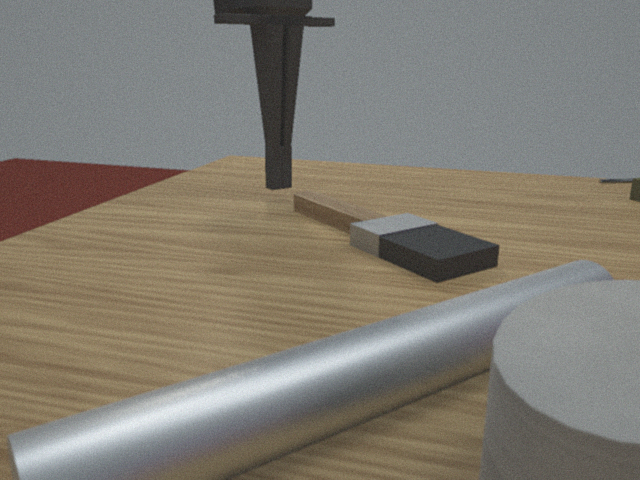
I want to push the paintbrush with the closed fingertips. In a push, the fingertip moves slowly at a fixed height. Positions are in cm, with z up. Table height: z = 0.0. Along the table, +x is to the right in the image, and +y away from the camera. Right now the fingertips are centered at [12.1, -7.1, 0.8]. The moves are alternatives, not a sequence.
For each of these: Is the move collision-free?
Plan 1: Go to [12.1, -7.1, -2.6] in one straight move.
No.
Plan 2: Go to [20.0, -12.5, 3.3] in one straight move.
Yes.
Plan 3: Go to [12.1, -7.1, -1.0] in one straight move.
No.
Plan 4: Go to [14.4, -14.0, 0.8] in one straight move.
No.
